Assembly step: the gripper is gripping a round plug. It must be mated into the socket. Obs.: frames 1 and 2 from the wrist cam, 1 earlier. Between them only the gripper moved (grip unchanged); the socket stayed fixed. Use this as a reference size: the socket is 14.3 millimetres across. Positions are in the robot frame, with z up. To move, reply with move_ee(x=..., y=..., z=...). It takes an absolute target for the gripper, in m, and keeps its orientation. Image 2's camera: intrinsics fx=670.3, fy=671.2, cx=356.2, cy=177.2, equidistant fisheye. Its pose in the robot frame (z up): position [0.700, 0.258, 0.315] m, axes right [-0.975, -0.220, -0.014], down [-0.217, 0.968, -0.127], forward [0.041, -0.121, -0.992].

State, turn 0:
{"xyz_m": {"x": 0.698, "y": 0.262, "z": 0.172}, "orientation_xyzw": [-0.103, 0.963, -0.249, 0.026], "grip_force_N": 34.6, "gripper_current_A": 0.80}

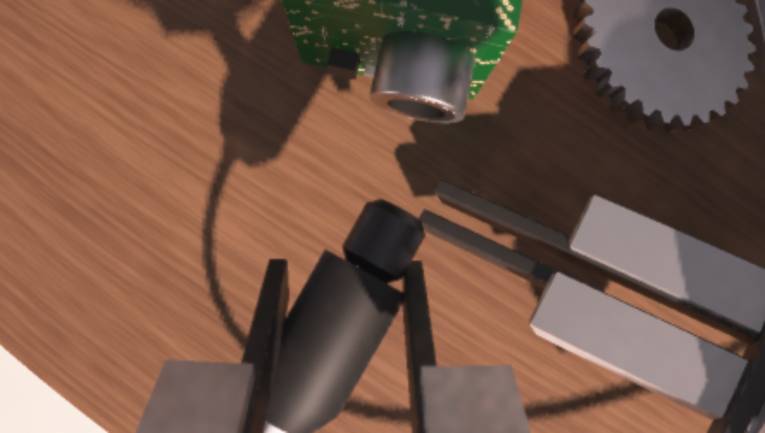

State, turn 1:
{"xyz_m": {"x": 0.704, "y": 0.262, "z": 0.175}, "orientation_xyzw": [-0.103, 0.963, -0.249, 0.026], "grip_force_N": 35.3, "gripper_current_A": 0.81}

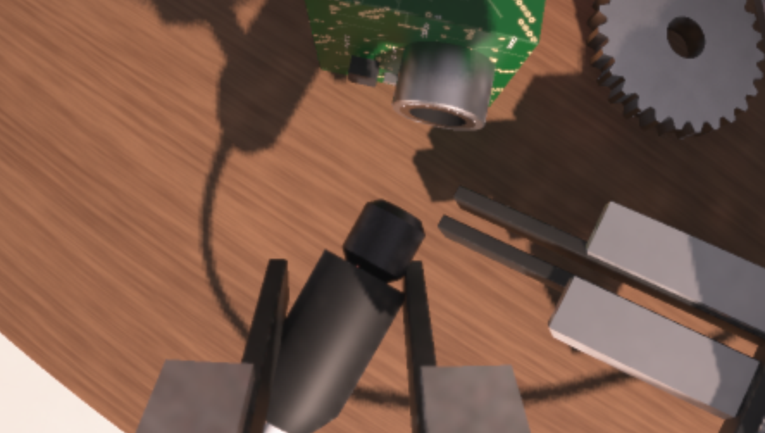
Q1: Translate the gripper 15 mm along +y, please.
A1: move_ee(x=0.704, y=0.277, z=0.175)
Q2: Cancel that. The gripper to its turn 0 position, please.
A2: move_ee(x=0.698, y=0.262, z=0.172)
